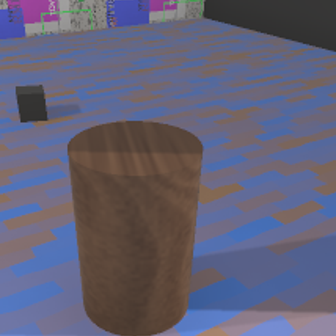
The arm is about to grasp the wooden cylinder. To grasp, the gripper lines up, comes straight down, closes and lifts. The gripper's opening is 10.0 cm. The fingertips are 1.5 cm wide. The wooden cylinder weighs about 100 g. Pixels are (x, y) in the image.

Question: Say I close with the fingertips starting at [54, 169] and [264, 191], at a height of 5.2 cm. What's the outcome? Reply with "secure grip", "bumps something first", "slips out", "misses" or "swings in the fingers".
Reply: slips out
